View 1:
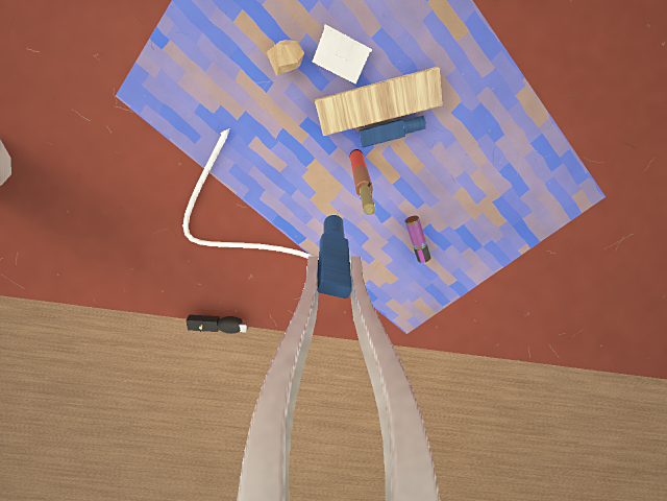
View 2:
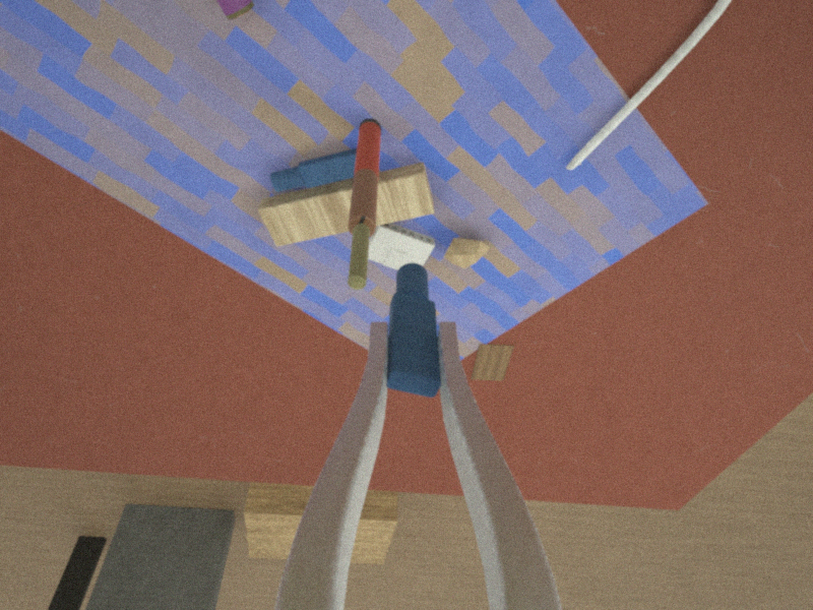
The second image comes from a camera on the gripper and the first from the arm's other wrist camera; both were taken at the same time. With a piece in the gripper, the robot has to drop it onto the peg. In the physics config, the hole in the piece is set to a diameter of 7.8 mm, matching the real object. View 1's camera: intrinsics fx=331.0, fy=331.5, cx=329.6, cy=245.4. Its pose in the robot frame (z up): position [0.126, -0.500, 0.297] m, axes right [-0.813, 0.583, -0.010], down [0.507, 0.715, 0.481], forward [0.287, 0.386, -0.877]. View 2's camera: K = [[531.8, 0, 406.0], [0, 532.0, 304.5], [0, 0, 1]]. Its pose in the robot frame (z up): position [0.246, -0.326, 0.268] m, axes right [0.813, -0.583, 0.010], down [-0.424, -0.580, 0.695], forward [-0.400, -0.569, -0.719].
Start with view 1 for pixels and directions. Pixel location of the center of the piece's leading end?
(333, 223)

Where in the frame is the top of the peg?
(369, 210)

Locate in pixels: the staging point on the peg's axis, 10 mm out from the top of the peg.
(371, 217)

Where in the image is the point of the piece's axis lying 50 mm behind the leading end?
(334, 280)

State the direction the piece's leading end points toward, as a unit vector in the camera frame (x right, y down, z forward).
[0.00, -0.59, 0.80]

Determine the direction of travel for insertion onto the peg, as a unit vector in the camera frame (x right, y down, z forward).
[0.01, -0.48, 0.88]

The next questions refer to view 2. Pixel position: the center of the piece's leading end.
(412, 275)

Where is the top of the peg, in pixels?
(356, 285)

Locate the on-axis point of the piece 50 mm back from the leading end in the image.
(413, 369)

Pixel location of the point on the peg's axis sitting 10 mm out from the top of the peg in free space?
(355, 303)

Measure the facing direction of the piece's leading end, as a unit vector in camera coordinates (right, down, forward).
[0.00, -0.59, 0.80]

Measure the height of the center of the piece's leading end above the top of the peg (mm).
2.4 mm

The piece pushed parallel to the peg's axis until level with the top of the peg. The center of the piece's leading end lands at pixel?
(411, 271)

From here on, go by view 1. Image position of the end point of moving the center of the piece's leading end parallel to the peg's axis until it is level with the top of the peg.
(333, 221)

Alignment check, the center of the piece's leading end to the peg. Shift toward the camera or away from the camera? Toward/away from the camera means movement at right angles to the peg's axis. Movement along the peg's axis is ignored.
toward

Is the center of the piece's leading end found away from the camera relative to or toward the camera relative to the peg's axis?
away

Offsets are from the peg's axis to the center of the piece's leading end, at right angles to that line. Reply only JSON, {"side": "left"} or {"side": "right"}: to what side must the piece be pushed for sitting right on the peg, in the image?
{"side": "right"}

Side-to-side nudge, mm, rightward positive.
21.8 mm

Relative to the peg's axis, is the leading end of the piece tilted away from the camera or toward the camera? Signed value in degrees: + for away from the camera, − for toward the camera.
-8
